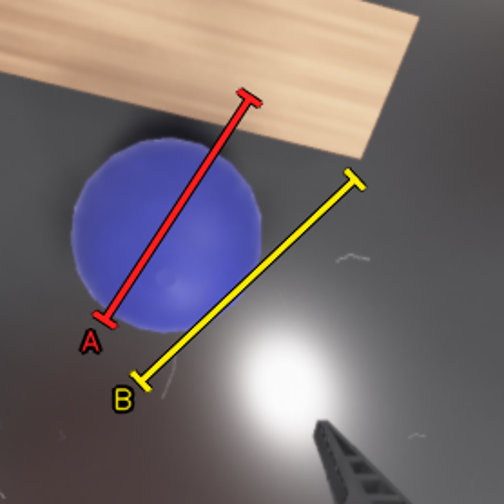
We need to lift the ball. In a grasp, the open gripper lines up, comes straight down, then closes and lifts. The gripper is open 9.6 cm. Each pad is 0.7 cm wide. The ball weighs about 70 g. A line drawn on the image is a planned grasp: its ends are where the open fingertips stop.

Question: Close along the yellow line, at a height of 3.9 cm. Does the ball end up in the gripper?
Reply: No.
